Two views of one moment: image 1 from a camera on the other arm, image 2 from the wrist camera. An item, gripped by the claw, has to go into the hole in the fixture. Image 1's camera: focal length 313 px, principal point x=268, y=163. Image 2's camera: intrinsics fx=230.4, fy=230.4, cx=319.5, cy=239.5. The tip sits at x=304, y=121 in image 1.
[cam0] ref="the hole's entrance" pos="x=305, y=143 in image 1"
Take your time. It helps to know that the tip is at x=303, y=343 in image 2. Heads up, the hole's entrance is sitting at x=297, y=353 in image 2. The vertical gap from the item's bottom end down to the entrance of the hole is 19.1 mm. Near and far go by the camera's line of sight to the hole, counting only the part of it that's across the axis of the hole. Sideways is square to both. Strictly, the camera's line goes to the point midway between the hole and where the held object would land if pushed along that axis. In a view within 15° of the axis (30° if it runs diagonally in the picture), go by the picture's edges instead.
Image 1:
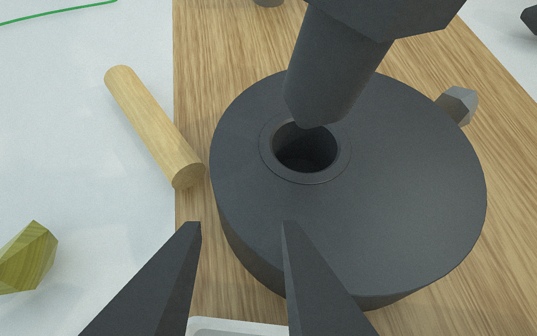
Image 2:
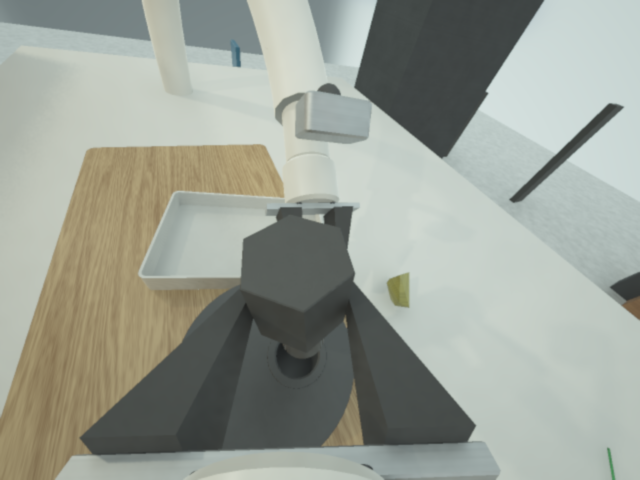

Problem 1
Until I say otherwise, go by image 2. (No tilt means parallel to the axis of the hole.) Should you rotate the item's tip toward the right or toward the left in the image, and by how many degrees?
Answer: Toward the left, 9°

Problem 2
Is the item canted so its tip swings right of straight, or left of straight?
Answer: Right

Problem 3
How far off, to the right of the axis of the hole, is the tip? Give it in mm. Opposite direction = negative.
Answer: +1.6

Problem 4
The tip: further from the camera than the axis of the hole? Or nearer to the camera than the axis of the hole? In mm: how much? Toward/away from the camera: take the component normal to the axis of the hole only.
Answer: further, 3.0 mm
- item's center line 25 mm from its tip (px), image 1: x=321, y=84
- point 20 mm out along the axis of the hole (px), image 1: x=310, y=117
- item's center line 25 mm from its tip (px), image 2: x=302, y=332
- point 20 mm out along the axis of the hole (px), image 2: x=300, y=346
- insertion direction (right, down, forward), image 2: [-0.19, 0.64, 0.74]
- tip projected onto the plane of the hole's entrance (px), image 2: x=300, y=350
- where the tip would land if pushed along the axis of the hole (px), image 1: x=299, y=145

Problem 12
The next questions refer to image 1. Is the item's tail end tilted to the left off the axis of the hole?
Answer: no

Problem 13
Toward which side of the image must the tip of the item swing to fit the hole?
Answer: Right
